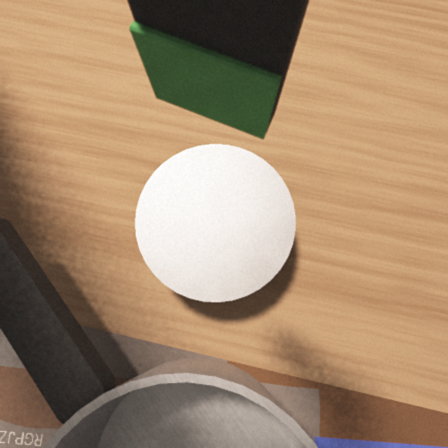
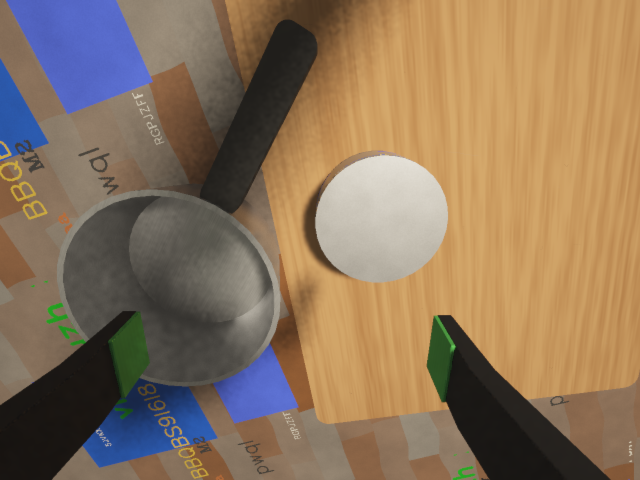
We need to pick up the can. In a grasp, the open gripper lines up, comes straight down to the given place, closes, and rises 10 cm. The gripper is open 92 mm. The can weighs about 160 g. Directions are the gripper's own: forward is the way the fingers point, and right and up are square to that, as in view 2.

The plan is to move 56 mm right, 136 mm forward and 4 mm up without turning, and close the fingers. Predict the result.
A finger hits the can on the way in.

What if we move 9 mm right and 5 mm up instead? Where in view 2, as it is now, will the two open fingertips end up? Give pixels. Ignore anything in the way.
(171, 325) and (459, 329)

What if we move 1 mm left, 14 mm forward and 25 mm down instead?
(170, 369) and (408, 372)

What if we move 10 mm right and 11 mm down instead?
(180, 366) and (454, 369)

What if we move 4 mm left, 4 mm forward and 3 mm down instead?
(140, 338) and (412, 342)

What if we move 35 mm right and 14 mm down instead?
(255, 373) and (527, 376)

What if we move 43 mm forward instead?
(192, 278) and (400, 281)

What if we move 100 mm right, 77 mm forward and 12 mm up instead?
(403, 231) and (578, 233)

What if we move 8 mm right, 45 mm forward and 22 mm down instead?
(216, 318) and (411, 321)
